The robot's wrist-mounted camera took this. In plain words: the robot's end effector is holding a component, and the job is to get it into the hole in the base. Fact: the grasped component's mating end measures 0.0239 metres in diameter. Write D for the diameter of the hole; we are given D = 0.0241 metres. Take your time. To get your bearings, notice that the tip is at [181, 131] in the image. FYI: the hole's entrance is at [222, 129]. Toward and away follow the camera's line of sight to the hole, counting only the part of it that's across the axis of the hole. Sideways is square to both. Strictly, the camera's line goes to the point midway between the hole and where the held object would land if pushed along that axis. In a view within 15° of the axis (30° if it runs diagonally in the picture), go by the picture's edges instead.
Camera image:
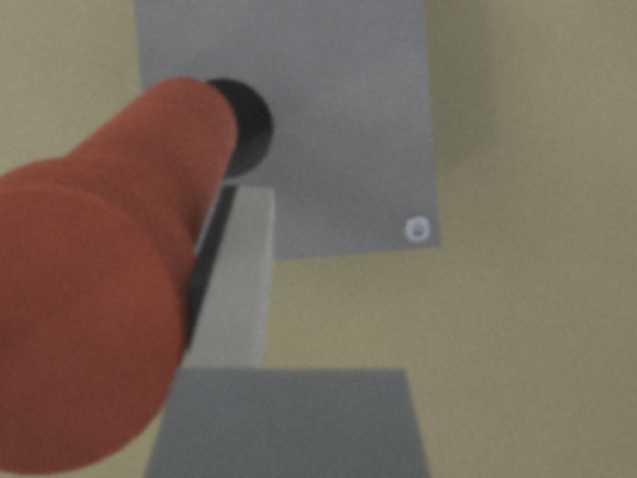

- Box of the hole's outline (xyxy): [171, 78, 273, 179]
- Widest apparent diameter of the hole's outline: 102 px
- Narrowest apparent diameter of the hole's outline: 101 px
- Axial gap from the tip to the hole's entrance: 9.9 mm
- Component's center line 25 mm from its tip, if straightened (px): [149, 176]
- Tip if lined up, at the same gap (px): [215, 142]
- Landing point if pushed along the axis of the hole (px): [191, 118]
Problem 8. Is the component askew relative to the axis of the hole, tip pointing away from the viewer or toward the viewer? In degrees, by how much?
0 deg
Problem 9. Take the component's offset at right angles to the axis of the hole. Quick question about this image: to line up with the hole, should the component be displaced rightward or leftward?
It should be displaced rightward.
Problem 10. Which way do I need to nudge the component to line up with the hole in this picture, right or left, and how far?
Right, 7.6 mm
